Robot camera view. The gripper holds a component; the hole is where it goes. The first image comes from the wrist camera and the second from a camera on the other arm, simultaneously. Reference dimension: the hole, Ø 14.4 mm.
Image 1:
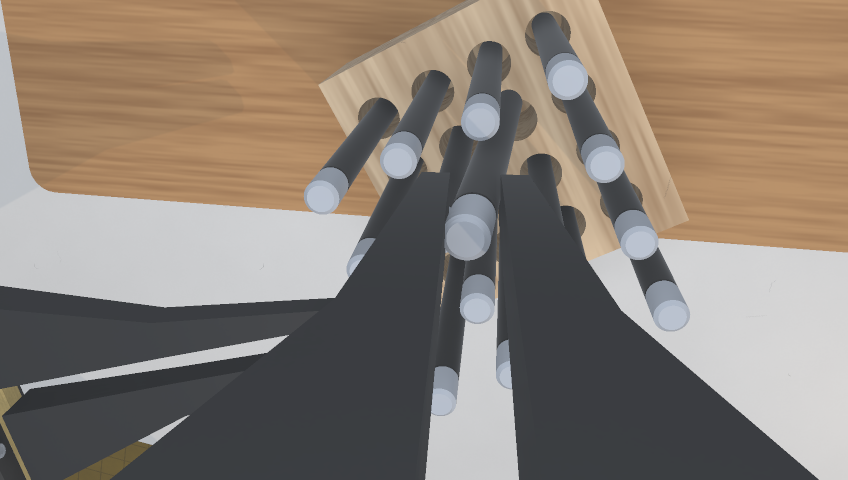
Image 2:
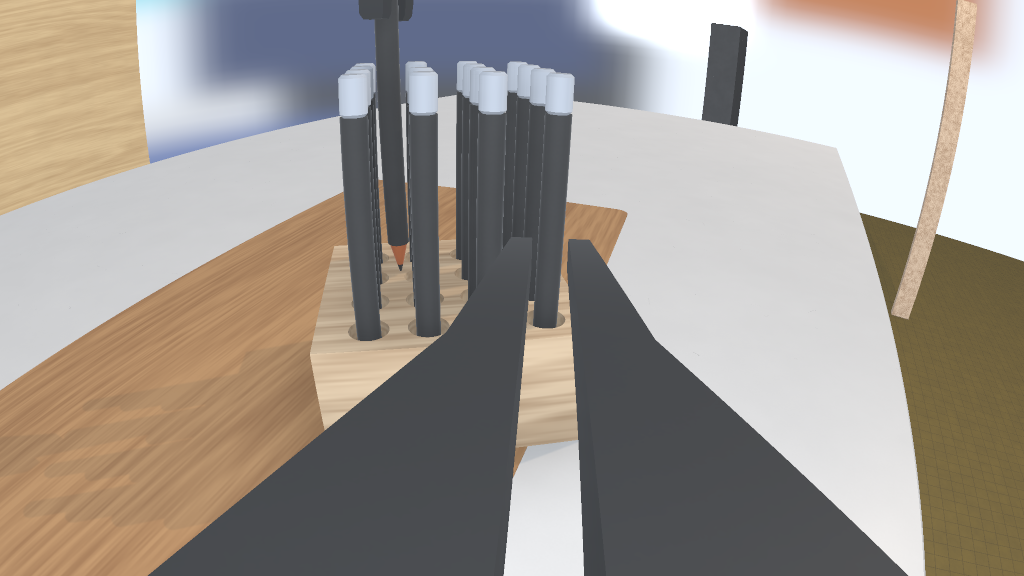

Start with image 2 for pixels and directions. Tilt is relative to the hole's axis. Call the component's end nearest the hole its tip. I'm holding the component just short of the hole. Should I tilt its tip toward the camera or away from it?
Toward the camera.

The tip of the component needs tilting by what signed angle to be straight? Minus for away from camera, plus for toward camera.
+3.4°

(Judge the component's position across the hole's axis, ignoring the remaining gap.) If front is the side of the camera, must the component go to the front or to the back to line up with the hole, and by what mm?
To the front, 2.2 mm.

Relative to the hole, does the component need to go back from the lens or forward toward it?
Forward toward the lens, 2.2 mm.

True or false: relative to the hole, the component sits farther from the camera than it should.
True

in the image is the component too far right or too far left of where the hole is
too far left

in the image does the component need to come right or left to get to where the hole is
right

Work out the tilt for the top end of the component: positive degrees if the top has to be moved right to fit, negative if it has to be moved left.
+1.6°
